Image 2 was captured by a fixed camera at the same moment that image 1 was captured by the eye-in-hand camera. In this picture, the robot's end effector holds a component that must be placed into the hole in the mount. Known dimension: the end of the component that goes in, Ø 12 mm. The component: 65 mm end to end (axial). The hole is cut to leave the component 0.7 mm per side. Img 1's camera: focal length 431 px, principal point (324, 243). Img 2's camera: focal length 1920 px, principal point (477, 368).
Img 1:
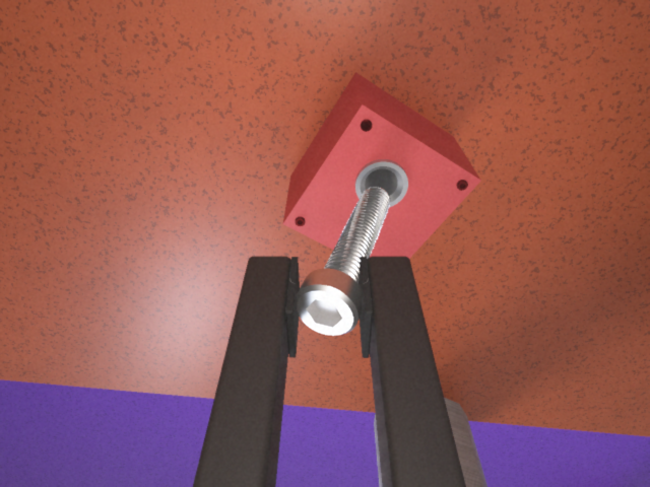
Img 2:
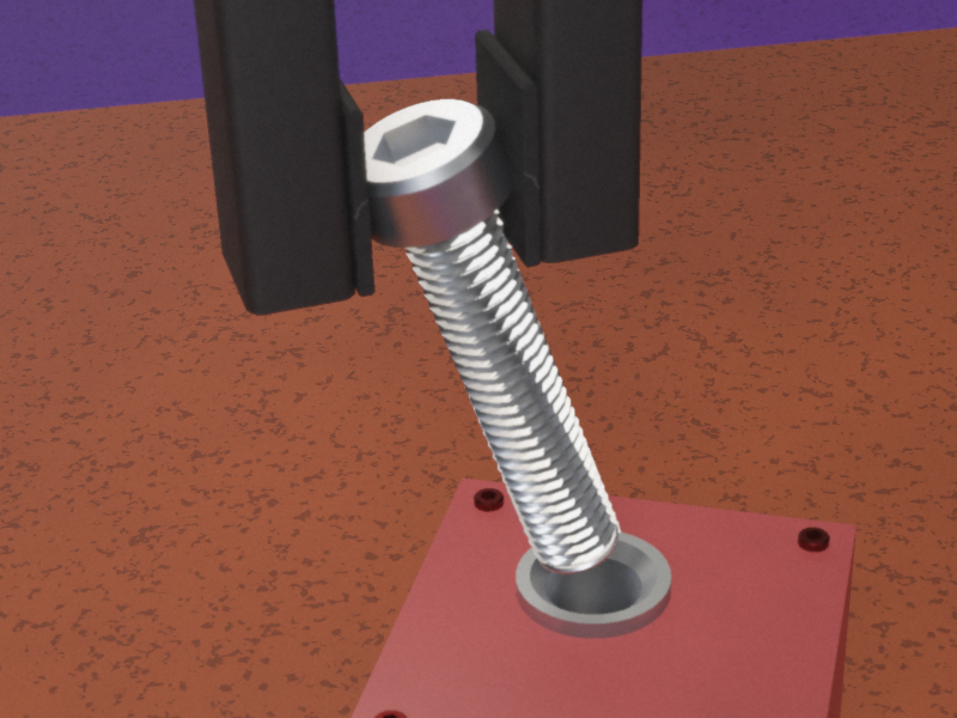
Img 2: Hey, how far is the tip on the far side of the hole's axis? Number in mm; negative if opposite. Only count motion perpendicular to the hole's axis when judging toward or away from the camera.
-3

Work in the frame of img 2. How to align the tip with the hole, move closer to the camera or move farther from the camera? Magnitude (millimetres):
3 mm farther

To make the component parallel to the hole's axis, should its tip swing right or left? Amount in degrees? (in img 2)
16.3° left

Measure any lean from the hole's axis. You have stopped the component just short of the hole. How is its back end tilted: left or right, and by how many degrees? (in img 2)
Left, 16.3°

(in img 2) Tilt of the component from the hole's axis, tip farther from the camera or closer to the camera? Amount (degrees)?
6.6° farther

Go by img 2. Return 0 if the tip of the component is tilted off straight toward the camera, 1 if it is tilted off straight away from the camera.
1
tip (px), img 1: (375, 199)
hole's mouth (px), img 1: (381, 186)
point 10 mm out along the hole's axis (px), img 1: (384, 198)
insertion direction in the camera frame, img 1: [0.01, -0.58, 0.82]
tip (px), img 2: (578, 544)
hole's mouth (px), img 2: (593, 574)
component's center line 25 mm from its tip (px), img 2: (521, 404)
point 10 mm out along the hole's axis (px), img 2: (593, 514)
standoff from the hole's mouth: 7 mm
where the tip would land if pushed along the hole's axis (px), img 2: (578, 587)
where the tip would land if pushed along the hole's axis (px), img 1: (374, 190)
